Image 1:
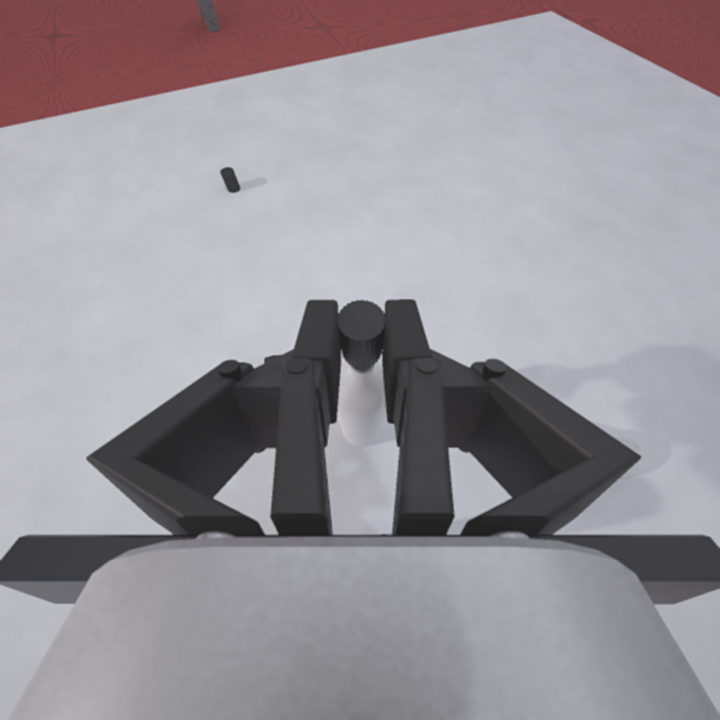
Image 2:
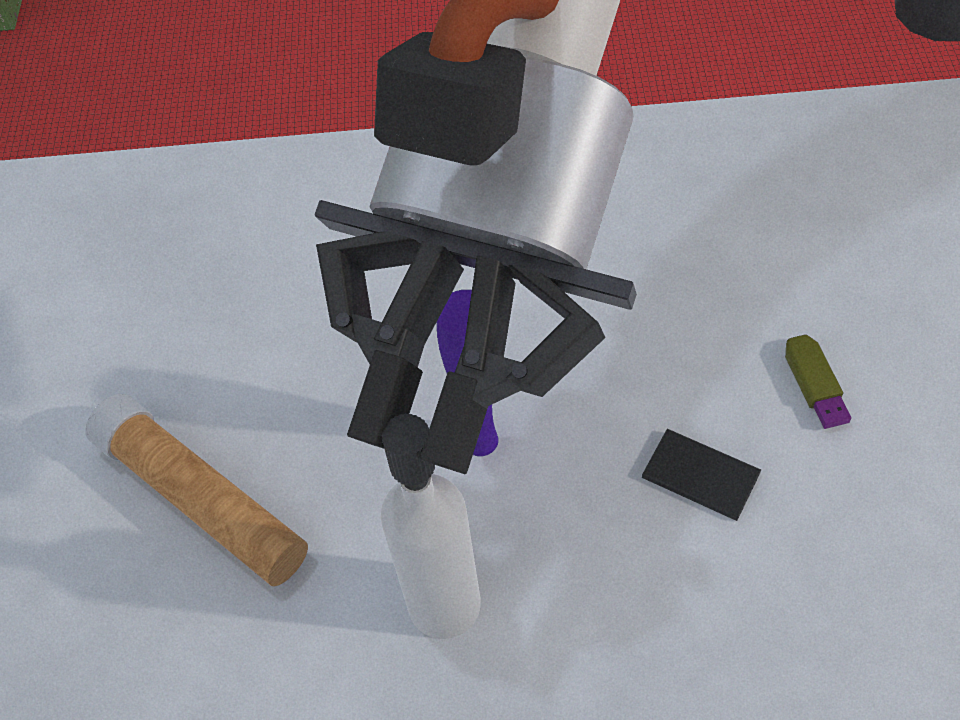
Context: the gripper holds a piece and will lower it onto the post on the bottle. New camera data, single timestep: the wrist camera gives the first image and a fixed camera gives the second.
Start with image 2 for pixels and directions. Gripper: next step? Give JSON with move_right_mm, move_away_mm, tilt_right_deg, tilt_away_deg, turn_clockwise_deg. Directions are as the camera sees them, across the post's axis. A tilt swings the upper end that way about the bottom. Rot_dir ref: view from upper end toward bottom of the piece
{"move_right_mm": -0.1, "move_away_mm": 0.0, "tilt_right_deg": 0, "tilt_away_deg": 0, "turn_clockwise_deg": 0}

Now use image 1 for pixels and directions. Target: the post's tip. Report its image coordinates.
x=361, y=361

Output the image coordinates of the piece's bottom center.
x=361, y=350

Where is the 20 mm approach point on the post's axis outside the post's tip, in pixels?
x=361, y=335

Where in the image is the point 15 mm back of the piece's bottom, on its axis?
x=361, y=328

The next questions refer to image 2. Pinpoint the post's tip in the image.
x=415, y=479

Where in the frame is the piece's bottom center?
x=412, y=465

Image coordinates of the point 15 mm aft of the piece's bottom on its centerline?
x=407, y=442

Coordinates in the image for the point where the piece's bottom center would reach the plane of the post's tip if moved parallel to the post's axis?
x=415, y=479

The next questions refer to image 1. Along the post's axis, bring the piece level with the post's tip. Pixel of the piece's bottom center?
x=361, y=361
